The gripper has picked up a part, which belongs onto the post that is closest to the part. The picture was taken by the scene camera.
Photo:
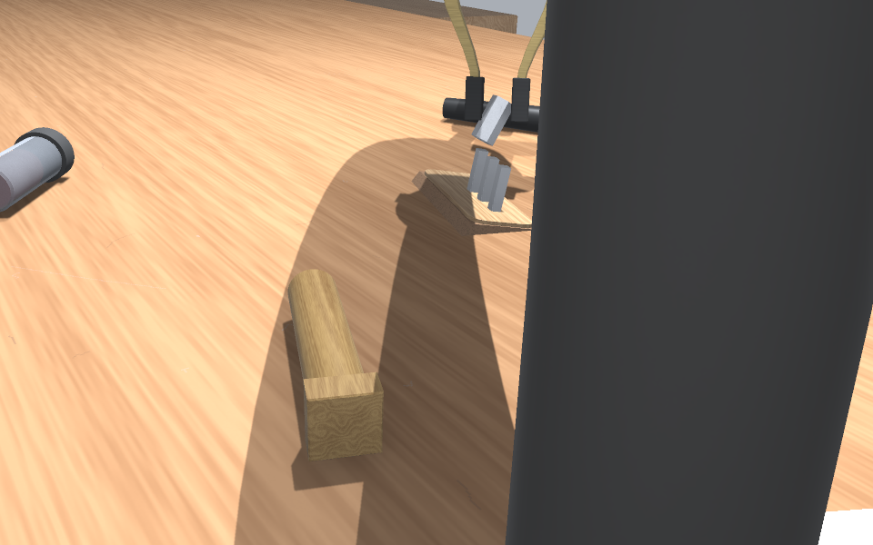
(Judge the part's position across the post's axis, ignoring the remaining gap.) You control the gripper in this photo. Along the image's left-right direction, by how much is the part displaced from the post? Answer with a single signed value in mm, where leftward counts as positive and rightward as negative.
+1.6 mm
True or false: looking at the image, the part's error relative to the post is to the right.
False
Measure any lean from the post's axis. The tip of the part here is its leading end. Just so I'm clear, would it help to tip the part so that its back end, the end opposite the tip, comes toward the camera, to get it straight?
Yes
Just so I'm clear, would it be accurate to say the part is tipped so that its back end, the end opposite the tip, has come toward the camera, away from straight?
No
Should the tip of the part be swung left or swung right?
It should be swung right.
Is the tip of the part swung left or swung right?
It's swung left.
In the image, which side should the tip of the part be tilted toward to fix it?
Right
